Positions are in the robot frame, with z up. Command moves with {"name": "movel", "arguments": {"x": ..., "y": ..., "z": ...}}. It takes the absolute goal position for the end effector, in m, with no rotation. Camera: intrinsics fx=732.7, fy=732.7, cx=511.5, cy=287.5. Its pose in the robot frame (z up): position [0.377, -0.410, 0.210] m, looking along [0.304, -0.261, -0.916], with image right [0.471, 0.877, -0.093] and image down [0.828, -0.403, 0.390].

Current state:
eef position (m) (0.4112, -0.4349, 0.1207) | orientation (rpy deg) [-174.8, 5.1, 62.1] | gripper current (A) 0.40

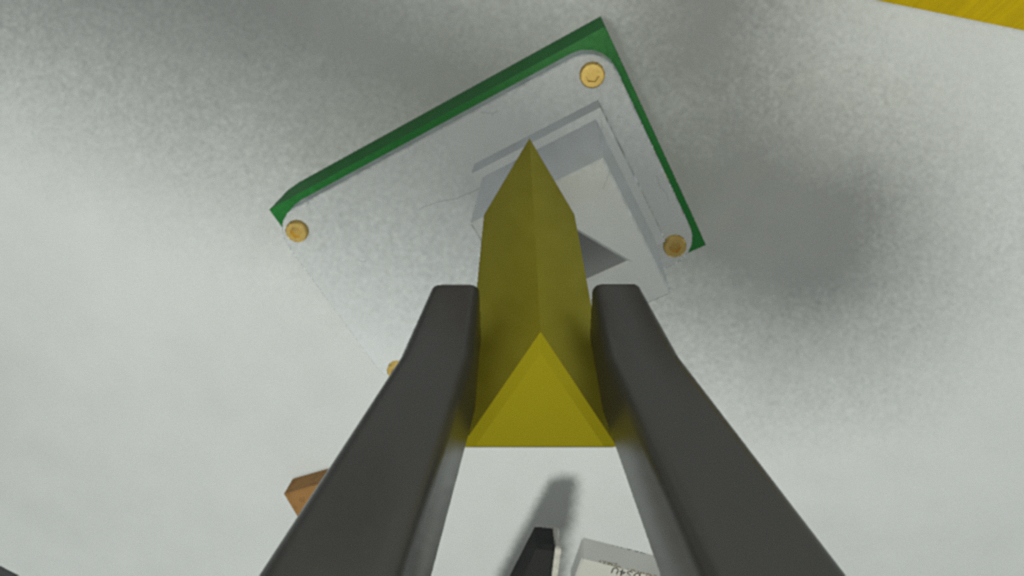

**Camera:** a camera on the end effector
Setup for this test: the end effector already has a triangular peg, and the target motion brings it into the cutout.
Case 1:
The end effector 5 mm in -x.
{"name": "movel", "arguments": {"x": 0.4062, "y": -0.4349, "z": 0.1207}}
